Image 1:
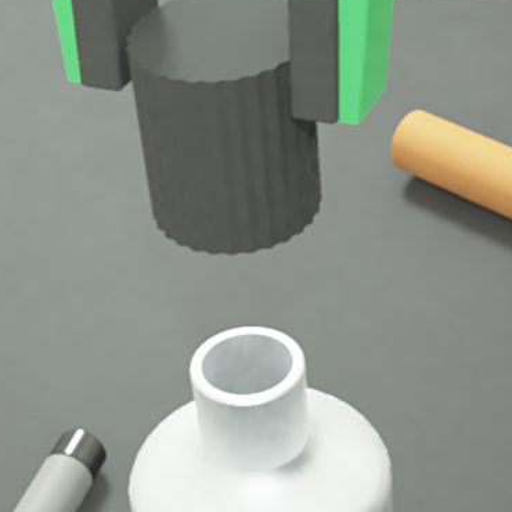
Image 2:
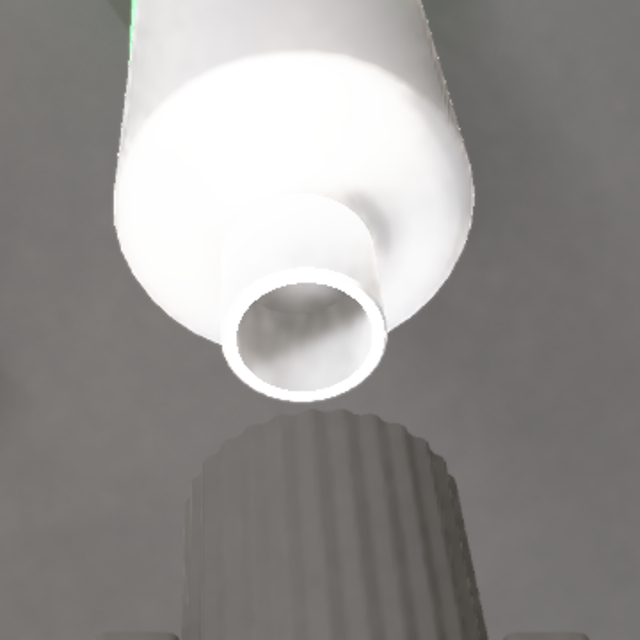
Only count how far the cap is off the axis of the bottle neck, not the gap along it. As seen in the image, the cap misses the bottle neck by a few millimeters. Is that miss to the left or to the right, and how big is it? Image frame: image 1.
To the right, 1.3 mm
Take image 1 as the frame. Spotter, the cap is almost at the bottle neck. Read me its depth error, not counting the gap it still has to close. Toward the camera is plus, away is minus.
-2.6 mm
